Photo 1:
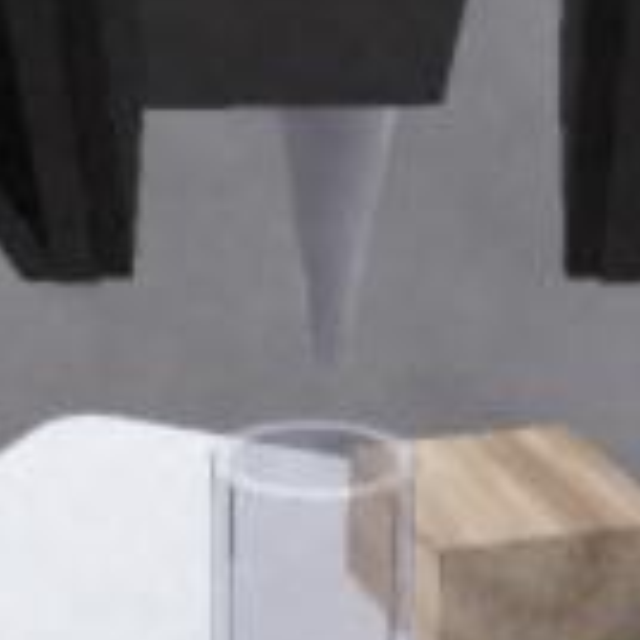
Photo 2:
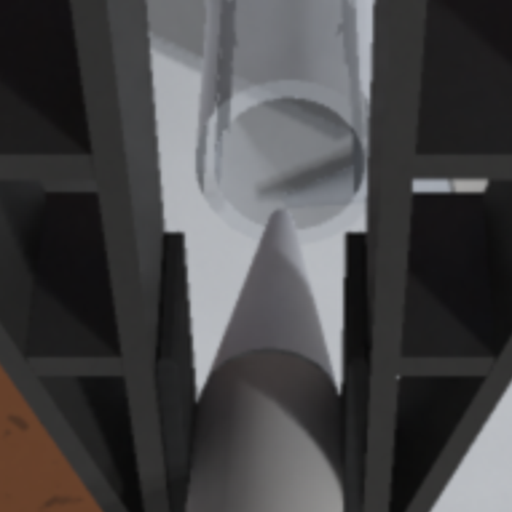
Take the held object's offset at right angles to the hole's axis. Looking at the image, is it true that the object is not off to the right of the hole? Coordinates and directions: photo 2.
Yes

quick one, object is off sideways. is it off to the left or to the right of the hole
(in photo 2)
to the left

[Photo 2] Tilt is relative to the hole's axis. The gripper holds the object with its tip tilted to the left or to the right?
The tip is tilted to the right.

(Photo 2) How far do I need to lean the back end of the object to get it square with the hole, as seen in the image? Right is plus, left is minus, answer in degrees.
1.5°
